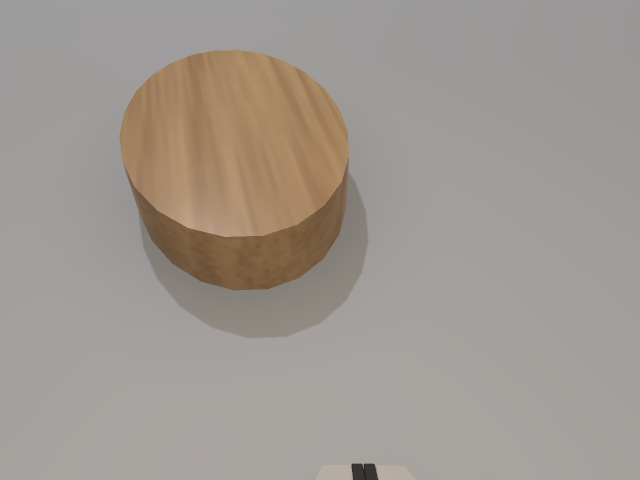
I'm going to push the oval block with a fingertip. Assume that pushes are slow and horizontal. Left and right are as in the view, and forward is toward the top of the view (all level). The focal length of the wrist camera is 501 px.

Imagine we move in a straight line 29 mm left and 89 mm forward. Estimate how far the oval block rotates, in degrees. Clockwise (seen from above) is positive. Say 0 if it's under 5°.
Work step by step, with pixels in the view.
The push goes from [362, 475] to [262, 208].
In the view, it goes mostly up.
The center of mass is at [236, 148]. Projected to the push's height, it's at [235, 140].
The push's line passes through the center of mass.
Pushing up, through the center of mass, slides it with almost no turn.
Answer: 0
